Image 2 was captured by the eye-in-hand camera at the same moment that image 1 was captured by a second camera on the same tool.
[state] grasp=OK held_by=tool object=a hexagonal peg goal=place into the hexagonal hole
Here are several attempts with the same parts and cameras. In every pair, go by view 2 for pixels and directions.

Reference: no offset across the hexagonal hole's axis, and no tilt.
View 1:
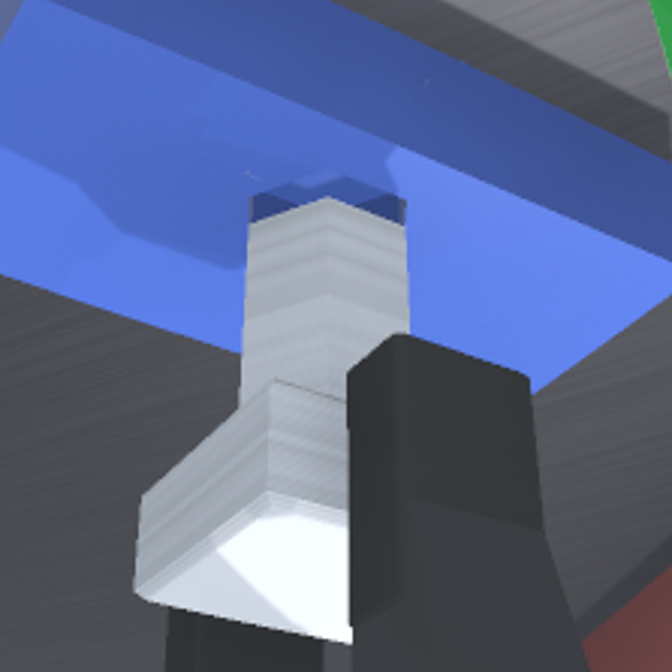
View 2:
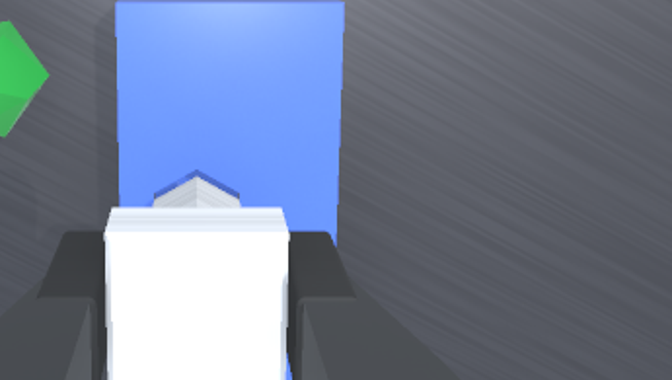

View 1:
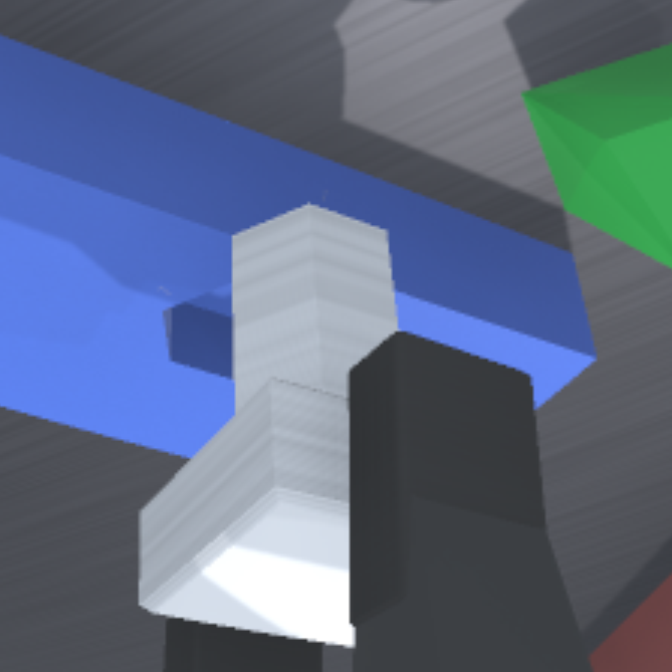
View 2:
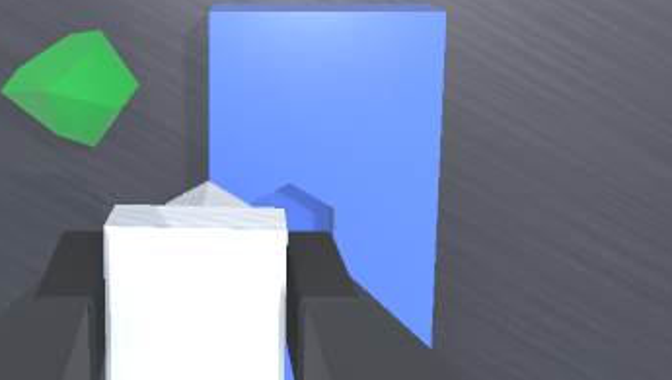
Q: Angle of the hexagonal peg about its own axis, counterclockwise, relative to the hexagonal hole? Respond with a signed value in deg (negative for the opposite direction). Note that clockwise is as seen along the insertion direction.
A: 0

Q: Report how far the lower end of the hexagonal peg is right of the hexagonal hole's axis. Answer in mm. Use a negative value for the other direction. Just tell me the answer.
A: -15.7
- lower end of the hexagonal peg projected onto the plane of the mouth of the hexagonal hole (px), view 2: (208, 227)
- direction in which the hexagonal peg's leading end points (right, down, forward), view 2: [0.07, -0.14, 0.99]

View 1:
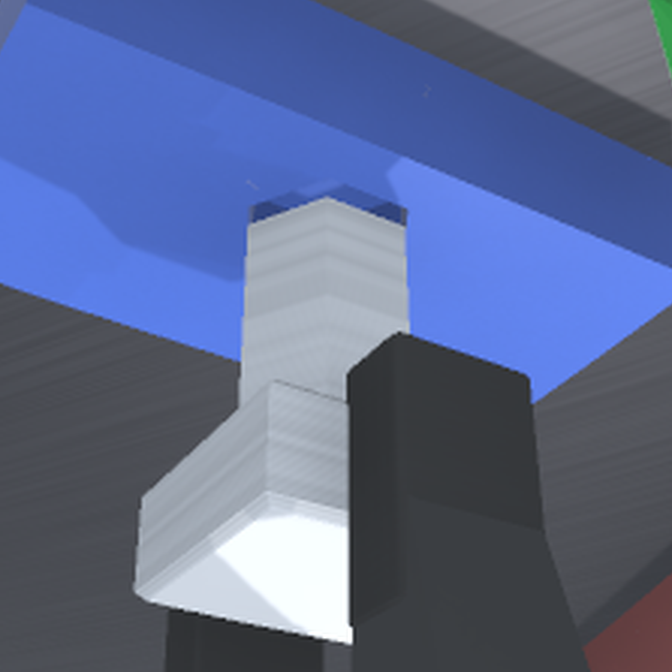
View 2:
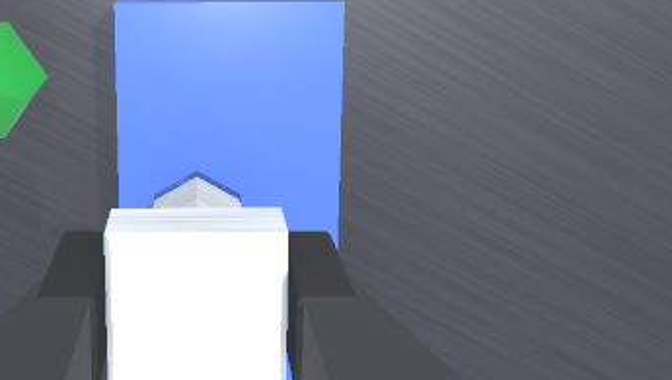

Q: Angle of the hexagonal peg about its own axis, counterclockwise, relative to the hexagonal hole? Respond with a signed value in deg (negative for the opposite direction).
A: 0

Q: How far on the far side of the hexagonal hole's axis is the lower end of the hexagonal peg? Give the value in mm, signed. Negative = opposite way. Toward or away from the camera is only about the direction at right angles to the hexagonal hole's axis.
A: 0.2

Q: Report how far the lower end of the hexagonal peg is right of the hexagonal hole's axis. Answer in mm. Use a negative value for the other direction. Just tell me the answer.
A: 0.0
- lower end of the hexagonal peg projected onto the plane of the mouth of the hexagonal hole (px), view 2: (197, 219)
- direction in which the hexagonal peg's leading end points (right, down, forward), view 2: [0.00, -0.18, 0.98]

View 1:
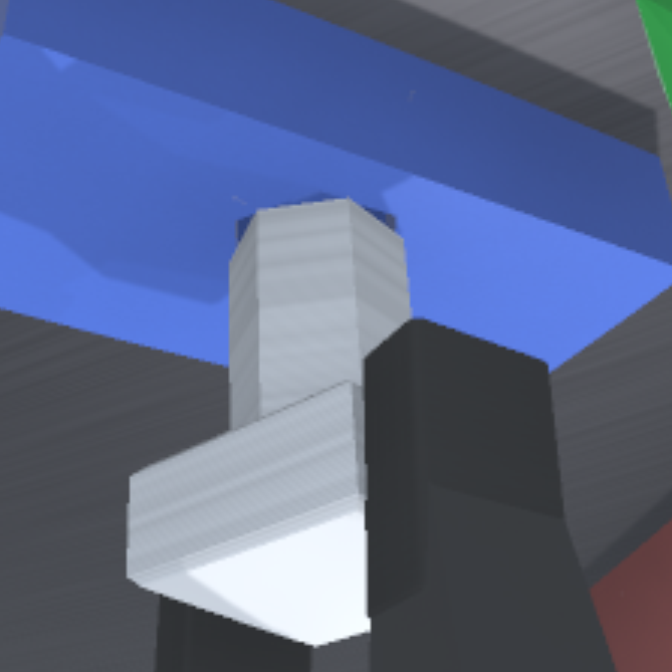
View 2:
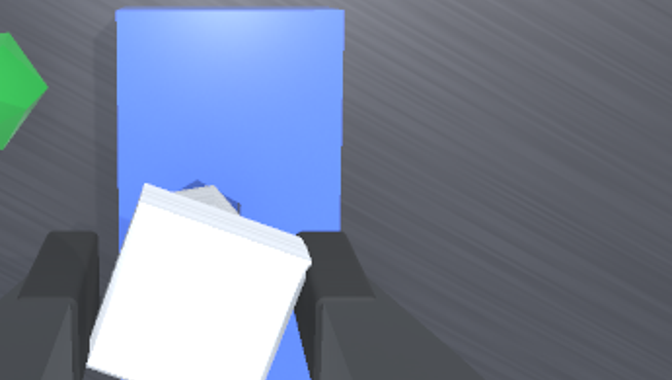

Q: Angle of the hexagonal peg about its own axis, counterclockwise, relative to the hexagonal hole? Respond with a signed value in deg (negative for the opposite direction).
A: -20

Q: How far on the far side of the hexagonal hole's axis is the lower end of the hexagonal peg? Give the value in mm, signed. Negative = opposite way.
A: 0.0

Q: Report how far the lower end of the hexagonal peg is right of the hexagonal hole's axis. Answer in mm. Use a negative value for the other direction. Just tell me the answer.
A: 0.0
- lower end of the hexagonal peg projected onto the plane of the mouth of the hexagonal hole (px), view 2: (197, 228)
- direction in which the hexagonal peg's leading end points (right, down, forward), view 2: [0.01, -0.13, 0.99]

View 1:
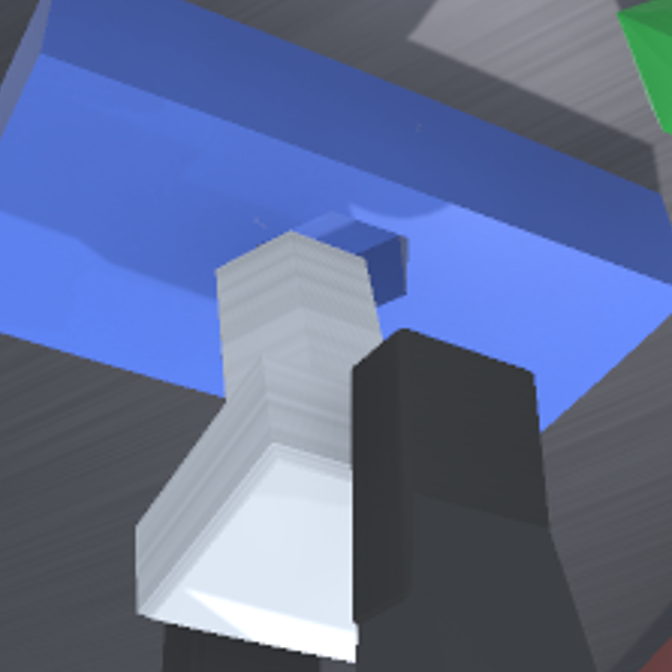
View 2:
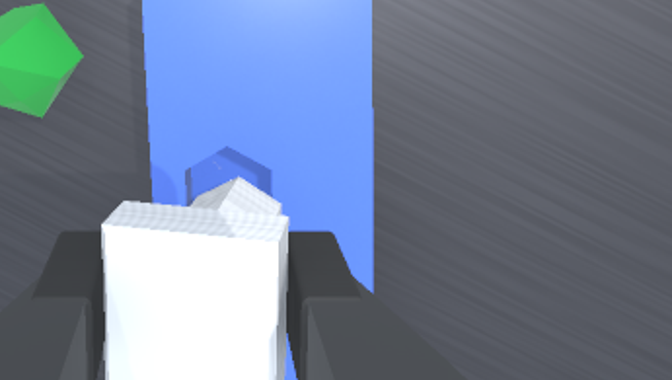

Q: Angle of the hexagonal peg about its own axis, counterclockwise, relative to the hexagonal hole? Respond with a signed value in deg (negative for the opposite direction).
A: -2

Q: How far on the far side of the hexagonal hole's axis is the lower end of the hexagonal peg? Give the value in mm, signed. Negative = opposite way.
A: 4.1

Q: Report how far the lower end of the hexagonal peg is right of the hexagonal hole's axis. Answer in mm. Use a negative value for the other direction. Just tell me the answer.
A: 2.8
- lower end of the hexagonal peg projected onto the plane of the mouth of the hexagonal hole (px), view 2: (239, 216)
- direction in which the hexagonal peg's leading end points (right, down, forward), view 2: [0.25, -0.19, 0.95]

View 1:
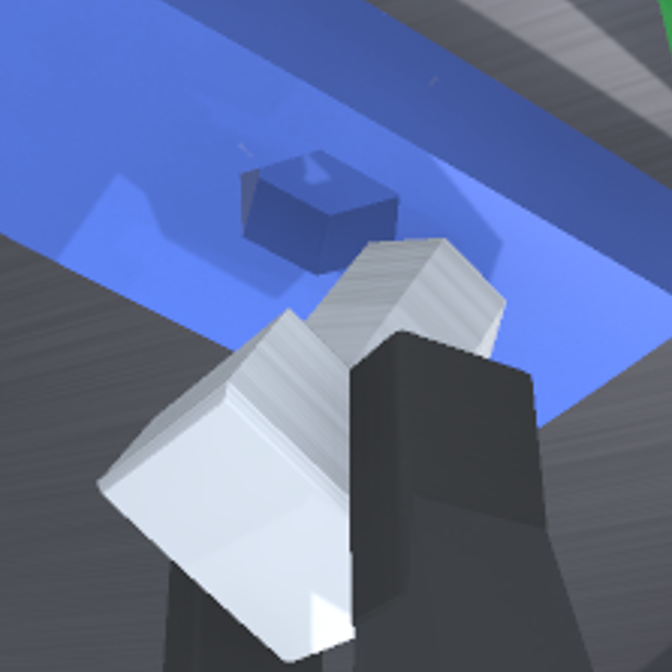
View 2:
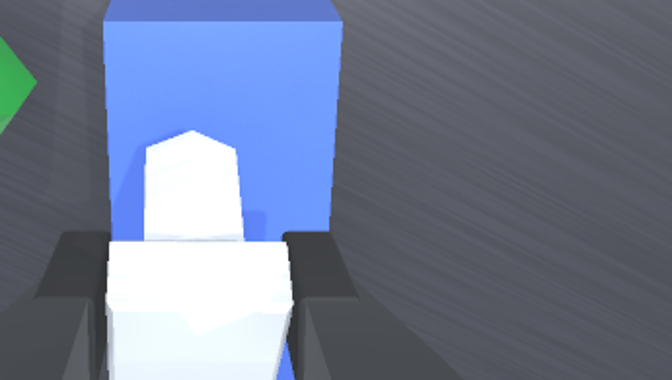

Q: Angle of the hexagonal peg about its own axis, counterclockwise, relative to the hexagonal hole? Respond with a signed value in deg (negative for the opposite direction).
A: -3

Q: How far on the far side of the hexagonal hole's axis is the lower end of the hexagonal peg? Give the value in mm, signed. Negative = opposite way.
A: -15.4
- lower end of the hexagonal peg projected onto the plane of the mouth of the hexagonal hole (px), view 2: (189, 157)
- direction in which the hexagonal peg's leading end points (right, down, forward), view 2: [-0.03, -0.66, 0.75]
